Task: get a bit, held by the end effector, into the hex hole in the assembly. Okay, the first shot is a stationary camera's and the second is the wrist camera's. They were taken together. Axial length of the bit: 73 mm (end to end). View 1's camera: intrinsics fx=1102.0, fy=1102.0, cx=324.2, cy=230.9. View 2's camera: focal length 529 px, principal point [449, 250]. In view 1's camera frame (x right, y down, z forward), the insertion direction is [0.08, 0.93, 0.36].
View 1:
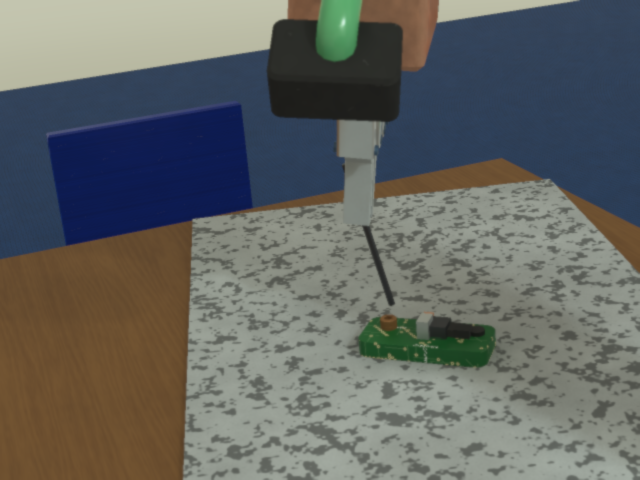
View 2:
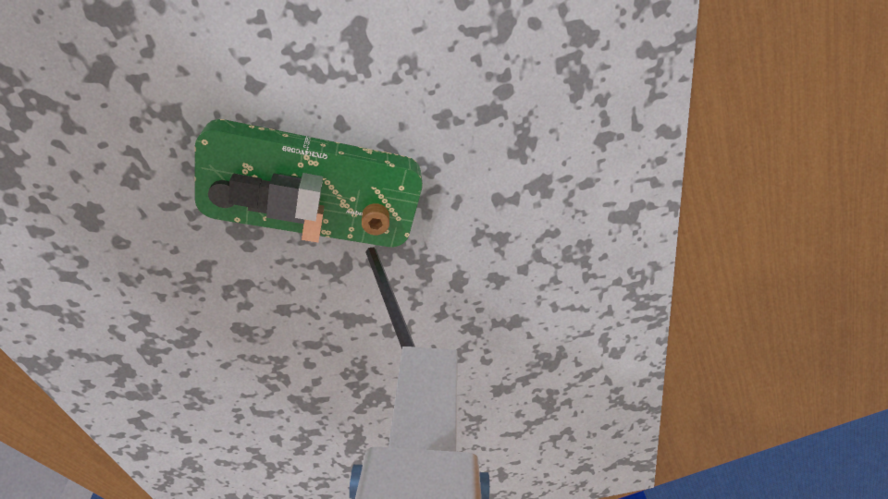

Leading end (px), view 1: [392, 304]

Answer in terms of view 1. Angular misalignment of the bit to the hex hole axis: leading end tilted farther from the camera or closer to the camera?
Closer

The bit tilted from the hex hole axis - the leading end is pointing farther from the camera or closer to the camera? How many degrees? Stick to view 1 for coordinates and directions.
Closer, 5°
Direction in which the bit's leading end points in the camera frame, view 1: [0.32, 0.92, 0.25]
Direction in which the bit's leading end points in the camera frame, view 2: [-0.34, -0.61, 0.71]
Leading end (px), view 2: [370, 250]
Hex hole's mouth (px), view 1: [388, 317]

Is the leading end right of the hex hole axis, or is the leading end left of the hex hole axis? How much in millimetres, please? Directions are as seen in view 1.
Right, 2.2 mm

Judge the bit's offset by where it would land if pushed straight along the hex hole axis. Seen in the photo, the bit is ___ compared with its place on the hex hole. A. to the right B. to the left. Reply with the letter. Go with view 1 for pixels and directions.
A
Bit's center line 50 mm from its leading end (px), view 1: [359, 208]
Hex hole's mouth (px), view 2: [375, 224]
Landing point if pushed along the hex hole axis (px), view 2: [371, 244]
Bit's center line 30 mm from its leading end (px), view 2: [399, 324]

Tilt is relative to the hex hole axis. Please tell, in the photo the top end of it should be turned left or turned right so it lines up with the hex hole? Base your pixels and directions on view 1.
right

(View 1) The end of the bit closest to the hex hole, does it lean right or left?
It leans right.
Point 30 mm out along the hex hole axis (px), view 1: [384, 259]

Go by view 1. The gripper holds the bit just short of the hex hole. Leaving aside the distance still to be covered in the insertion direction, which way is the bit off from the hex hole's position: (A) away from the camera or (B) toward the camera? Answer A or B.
A
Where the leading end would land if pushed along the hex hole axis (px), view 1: [392, 311]
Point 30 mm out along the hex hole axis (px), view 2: [374, 291]

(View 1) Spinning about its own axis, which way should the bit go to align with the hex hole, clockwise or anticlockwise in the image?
It should go clockwise.

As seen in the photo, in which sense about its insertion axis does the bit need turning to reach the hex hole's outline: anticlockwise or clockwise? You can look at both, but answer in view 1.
clockwise
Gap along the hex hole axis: 3.4 mm
